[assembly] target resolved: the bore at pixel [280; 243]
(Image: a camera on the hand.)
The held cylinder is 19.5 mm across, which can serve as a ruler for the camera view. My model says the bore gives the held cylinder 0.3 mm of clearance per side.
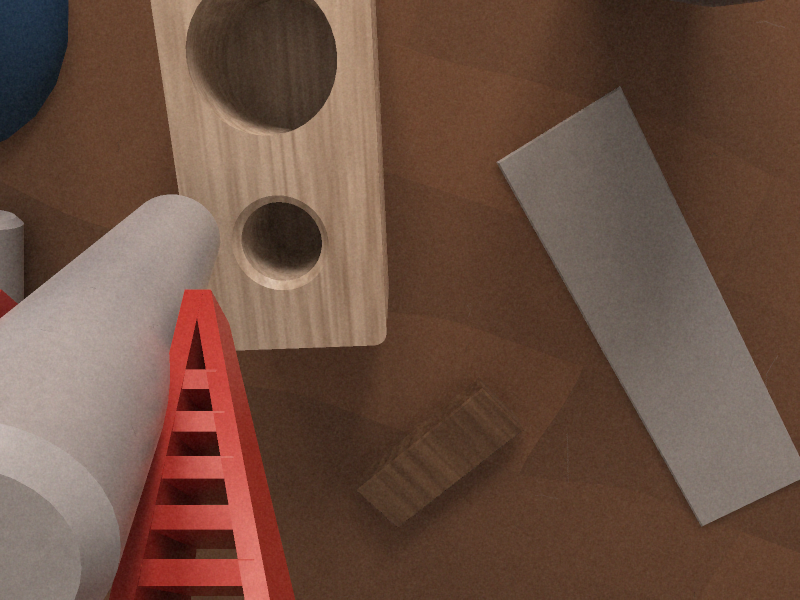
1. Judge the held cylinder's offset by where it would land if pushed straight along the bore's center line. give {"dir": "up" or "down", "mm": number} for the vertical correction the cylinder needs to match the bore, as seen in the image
{"dir": "down", "mm": 4.5}
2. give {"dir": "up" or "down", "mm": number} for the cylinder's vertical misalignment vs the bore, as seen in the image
{"dir": "up", "mm": 4.5}
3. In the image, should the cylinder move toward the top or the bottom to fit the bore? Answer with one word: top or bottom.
bottom
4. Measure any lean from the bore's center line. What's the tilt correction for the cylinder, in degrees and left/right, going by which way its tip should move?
12° right
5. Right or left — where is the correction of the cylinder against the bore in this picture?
Right
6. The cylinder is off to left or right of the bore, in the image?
Left
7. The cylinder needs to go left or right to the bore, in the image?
Right
